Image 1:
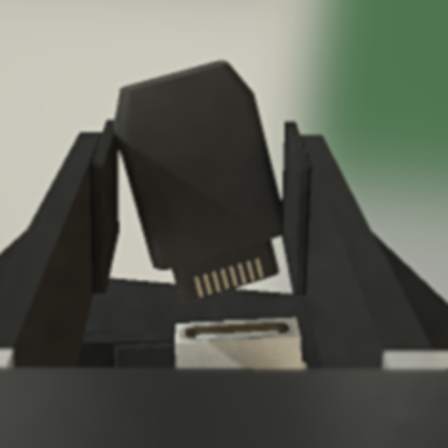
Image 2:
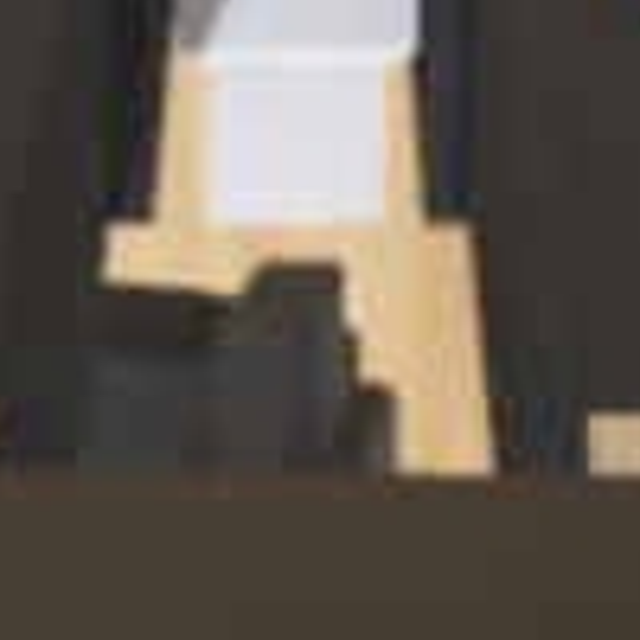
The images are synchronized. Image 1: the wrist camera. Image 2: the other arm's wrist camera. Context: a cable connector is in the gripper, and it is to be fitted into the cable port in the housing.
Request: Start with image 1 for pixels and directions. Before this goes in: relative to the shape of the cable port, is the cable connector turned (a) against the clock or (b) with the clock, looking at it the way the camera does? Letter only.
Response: a

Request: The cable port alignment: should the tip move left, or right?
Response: right

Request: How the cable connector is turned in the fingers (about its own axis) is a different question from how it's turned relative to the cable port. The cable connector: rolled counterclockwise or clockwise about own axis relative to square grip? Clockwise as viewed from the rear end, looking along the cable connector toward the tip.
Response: counterclockwise

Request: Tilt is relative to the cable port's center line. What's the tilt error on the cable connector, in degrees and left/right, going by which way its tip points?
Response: 11° right

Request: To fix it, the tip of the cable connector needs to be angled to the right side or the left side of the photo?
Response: It needs to be angled to the left side.

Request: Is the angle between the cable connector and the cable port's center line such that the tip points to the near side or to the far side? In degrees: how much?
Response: near side, 1°
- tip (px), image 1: [229, 285]
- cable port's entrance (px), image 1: [236, 330]
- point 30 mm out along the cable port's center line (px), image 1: [228, 162]
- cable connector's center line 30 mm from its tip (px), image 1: [185, 118]
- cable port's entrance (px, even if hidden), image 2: [286, 139]
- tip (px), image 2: [283, 295]
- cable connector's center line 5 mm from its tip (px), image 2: [285, 391]
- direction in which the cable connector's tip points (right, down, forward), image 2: [-0.01, -1.00, -0.06]
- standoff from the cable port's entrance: 8 mm
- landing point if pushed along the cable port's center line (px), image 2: [284, 145]
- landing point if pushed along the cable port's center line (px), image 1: [232, 330]

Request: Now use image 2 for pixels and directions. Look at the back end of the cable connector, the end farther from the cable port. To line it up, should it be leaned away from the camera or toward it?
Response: Away
